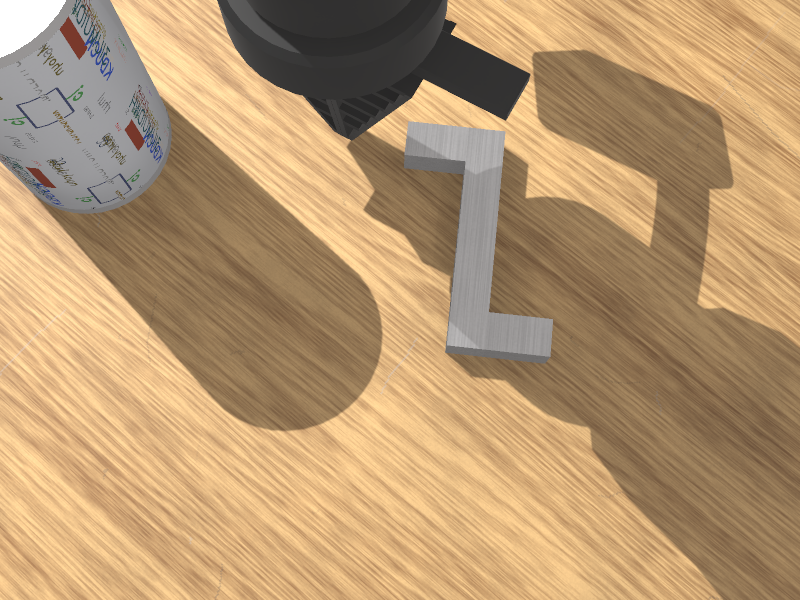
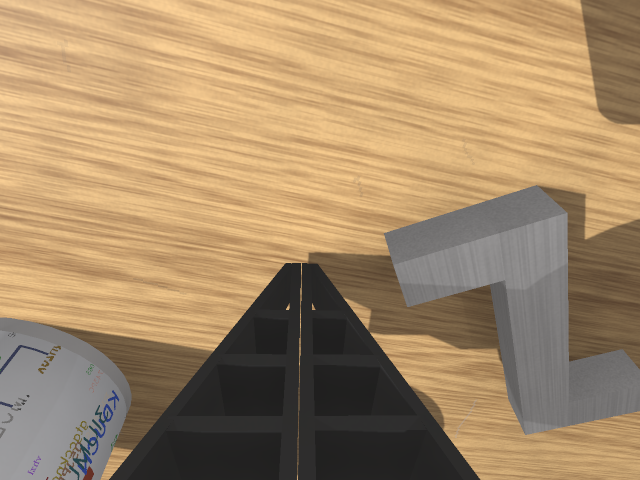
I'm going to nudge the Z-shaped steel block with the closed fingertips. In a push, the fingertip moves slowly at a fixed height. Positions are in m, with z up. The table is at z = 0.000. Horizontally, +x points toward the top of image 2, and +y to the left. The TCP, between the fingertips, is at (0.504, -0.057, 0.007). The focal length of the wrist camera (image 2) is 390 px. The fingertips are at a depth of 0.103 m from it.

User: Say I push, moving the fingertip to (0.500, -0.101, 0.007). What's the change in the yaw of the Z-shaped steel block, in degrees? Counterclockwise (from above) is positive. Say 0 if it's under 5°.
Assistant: -13

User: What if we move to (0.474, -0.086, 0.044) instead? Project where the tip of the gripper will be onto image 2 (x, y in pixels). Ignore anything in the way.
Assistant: (425, 479)
